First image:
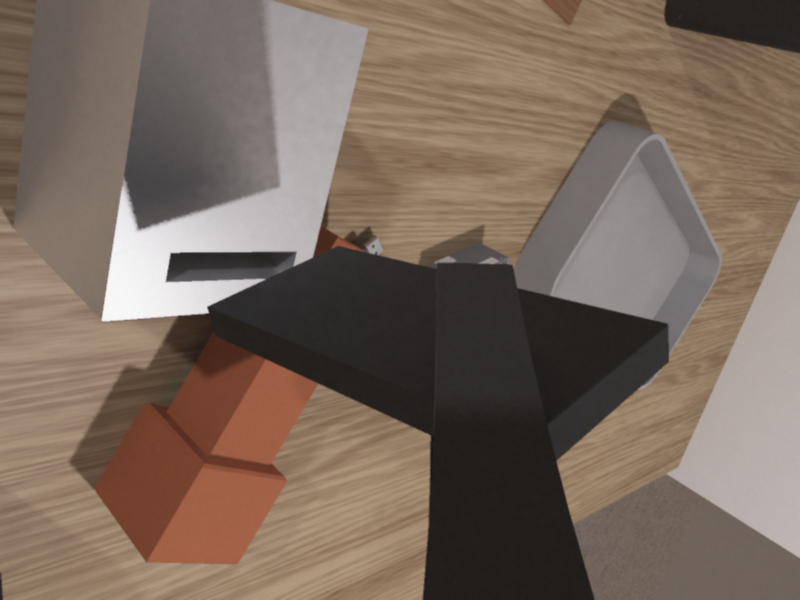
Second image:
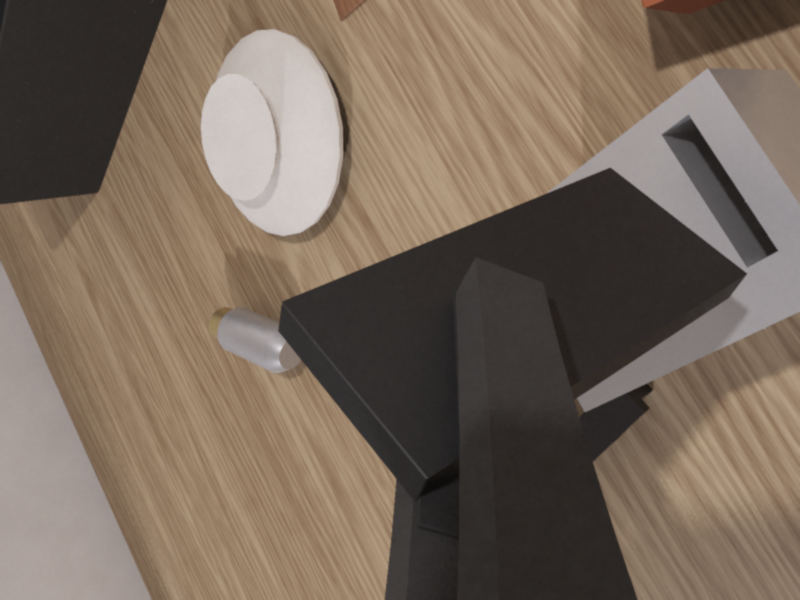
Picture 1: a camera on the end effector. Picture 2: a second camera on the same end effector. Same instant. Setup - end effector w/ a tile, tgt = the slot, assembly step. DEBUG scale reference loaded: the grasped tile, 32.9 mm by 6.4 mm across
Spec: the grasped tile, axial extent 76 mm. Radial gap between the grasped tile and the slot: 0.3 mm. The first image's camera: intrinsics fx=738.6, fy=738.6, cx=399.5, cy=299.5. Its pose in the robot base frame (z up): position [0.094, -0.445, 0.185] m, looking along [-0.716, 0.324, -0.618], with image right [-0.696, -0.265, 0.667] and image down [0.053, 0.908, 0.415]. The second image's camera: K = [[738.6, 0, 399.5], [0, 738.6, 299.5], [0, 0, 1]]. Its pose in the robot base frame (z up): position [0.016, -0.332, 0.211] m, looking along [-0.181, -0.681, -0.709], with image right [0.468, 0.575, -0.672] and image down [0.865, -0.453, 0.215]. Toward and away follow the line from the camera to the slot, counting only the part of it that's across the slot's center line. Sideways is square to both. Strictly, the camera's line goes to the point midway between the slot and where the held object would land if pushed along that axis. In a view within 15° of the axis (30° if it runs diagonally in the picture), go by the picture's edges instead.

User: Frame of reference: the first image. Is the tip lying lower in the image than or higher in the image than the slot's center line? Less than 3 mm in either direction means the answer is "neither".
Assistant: neither

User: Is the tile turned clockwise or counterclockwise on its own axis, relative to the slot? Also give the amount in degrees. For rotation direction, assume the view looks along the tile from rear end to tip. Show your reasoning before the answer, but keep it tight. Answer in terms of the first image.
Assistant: Across its tip, its midline runs from [276, 273] to [283, 302]
Matched to the slot, that would run from [281, 272] to [278, 303]
So it's rolled about 21° counterclockwise
So: 21° counterclockwise

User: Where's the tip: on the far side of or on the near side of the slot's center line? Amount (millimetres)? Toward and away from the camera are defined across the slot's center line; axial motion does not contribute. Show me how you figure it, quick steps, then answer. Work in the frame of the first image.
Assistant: The first image: tip at [279, 288], slot at [235, 266]
The second image: tip at [668, 230], slot at [717, 190]
Let g be the gap along the axis, d the offset away from the first image's camera, and s the offset downward in the first image
s ≈ -1.7 mm
In the first image it looks 9.8 mm out along the axis: 0.64 g + 0.77 d + 0.01 s = 9.8
In the second image it looks 4.5 mm across the axis (down is positive): -0.97 d + 0.25 s = 4.5
Solving: g = 21.4 mm, d = -5.1 mm
So: 5.1 mm to the near side

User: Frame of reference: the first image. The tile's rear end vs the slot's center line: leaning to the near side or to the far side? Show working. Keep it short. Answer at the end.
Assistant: If it were straight, the tile would be seen about 44° from end-on
It's seen about 36° from end-on
Its rear end leans 44 - 36 = 8° to the near side, so its tip points to the far side
So: near side

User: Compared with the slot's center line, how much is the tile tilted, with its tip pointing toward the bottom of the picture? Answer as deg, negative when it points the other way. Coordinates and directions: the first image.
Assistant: 10
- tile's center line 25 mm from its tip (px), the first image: [357, 314]
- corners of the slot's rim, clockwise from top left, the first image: [170, 252], [297, 251], [290, 277], [165, 282]
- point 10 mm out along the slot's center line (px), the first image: [259, 283]
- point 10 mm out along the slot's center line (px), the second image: [699, 196]
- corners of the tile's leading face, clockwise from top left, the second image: [611, 167], [748, 273], [729, 297], [598, 192]
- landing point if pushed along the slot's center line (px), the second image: [709, 215]
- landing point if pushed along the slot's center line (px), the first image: [225, 249]

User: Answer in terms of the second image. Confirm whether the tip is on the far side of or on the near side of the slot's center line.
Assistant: far side

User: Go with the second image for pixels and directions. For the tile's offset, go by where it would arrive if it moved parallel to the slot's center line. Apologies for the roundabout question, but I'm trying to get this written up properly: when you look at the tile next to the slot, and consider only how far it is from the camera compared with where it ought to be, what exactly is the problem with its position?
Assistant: It's too far from the camera

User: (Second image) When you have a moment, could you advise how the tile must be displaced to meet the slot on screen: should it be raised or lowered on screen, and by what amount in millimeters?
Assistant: Raised, 4.3 mm
